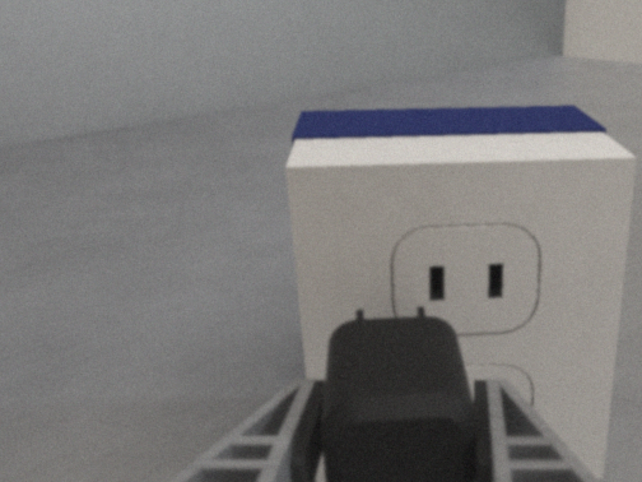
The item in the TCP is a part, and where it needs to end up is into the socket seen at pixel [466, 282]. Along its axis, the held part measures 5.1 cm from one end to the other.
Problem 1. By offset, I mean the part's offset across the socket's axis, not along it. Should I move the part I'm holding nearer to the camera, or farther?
I should move it nearer.
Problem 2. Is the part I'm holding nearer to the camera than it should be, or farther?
It's farther than it should be.
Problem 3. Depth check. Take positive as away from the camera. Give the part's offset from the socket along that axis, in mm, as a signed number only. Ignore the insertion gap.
+4
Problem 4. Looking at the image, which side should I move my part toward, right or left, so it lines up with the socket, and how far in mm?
Right, 17 mm
